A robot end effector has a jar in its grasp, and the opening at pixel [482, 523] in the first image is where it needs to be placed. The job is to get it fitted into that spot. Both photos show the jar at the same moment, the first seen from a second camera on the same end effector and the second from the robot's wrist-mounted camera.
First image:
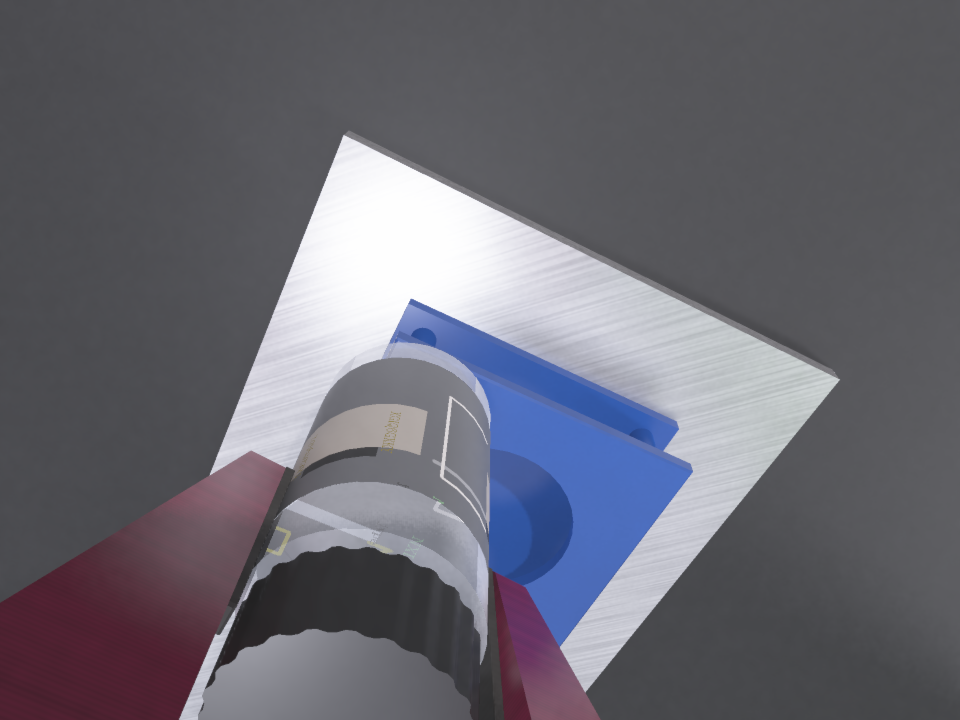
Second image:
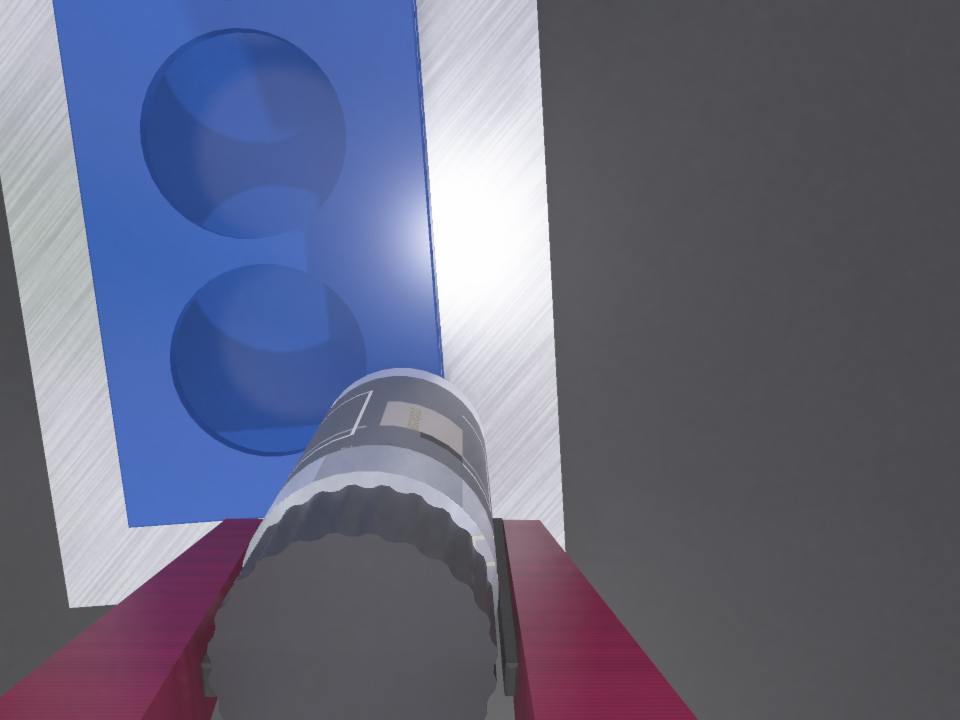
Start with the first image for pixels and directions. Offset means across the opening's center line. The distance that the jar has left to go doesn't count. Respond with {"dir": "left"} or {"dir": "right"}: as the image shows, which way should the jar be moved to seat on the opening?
{"dir": "right"}
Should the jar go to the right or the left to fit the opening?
It should go to the right.
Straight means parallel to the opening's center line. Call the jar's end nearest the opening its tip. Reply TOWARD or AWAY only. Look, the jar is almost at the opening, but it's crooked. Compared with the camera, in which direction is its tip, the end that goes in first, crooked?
AWAY
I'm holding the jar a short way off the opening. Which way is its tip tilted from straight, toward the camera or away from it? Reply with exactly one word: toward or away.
away
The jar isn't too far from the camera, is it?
No, it isn't.
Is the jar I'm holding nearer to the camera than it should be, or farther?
It's nearer than it should be.
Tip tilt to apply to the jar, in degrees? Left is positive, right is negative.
-2°
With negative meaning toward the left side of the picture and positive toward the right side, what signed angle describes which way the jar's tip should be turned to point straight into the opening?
+2°
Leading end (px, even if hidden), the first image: (408, 413)
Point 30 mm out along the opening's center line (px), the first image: (473, 646)
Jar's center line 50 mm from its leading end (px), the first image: (365, 614)
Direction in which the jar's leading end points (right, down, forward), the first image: [0.02, -0.41, 0.91]
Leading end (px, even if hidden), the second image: (404, 444)
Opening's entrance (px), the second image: (268, 362)
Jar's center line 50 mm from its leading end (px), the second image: (373, 580)
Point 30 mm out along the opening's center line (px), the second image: (217, 396)
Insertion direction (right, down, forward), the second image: [-0.03, -0.16, 0.99]
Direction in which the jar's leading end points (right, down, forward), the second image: [-0.02, -0.21, 0.98]
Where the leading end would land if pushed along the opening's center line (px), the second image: (404, 443)
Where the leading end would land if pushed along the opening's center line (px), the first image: (409, 410)
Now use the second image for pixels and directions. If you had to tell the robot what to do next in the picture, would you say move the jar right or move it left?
I'd say move it left.
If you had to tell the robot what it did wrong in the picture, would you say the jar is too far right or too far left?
I'd say it's too far right.
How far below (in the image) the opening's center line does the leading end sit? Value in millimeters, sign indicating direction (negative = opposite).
14.9
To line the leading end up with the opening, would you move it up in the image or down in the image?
Up
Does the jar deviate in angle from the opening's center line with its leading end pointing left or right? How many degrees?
0 degrees
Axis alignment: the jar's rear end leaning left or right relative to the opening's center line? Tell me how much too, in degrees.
0 degrees
